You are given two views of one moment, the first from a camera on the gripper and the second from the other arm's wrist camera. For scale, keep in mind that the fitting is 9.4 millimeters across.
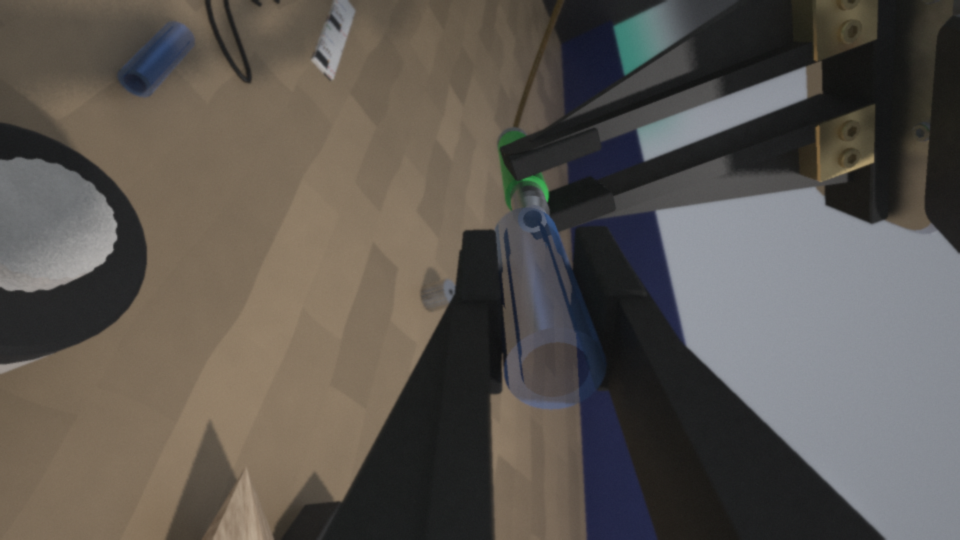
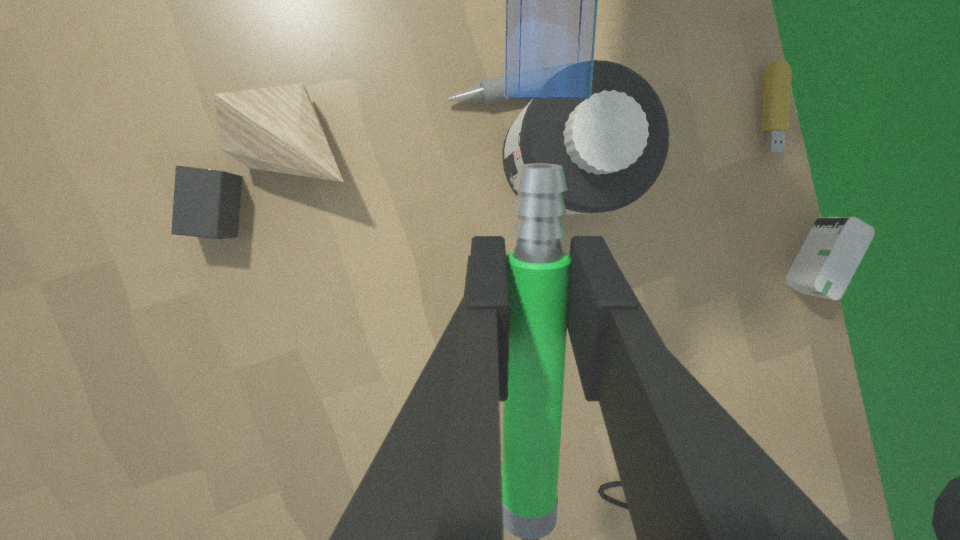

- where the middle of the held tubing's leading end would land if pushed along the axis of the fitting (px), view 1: [521, 218]

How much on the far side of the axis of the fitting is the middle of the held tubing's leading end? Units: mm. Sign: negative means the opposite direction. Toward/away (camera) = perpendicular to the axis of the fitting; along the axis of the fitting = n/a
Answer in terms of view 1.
-0.7

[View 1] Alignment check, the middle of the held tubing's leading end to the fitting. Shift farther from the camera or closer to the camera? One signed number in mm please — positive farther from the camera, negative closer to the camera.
0.7
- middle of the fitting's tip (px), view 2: [540, 166]
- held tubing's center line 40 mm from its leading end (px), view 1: [548, 341]
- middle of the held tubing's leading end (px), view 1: [525, 237]
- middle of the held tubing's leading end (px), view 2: [547, 98]
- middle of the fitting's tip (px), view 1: [532, 219]
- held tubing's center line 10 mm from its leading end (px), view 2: [549, 33]

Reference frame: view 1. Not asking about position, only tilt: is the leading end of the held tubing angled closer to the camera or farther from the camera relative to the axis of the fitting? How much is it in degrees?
0°
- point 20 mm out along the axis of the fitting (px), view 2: [545, 39]

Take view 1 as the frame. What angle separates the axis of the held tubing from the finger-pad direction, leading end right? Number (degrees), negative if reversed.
0
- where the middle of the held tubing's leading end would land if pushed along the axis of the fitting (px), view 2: [544, 164]
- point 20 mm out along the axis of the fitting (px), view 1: [541, 254]
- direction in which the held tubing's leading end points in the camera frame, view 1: [-0.02, -0.46, 0.89]

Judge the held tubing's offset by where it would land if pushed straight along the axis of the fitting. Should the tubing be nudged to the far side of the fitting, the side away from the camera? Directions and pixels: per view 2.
No

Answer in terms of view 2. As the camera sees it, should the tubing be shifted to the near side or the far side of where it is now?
the near side
